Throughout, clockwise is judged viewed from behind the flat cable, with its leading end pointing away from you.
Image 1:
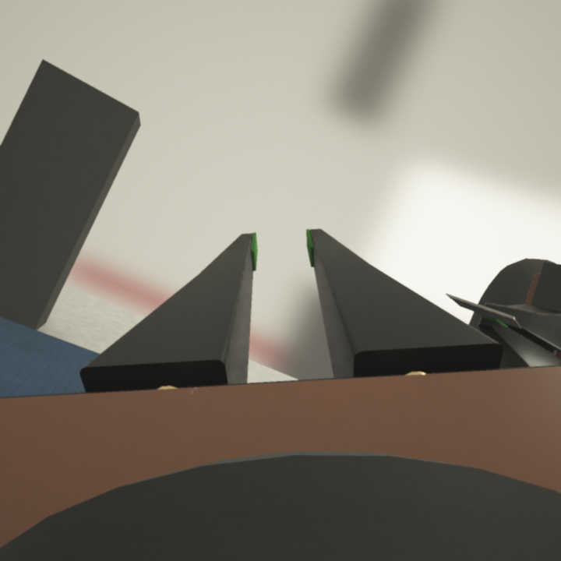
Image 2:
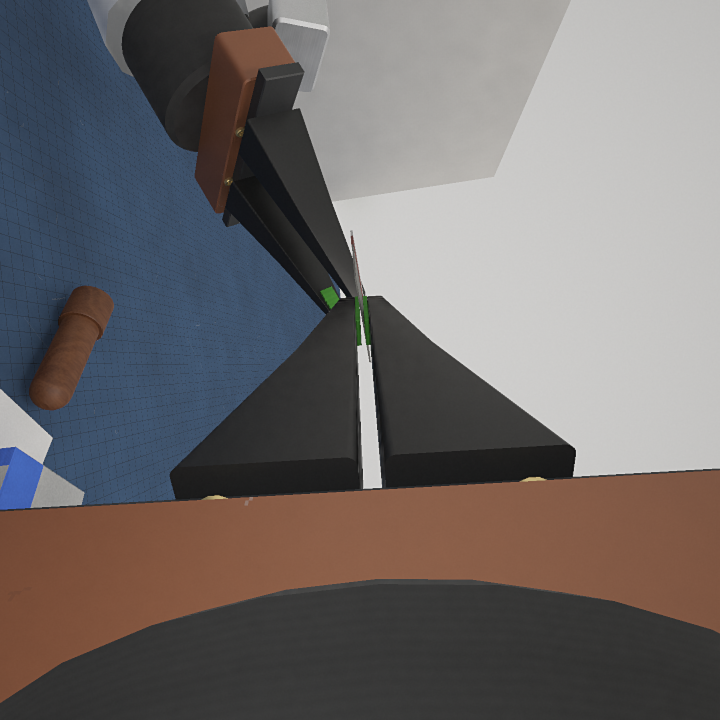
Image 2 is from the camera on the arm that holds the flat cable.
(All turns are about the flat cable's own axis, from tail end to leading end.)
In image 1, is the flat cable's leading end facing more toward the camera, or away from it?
Toward
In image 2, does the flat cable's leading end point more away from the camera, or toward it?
Away
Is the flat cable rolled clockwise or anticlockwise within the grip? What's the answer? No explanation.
Anticlockwise
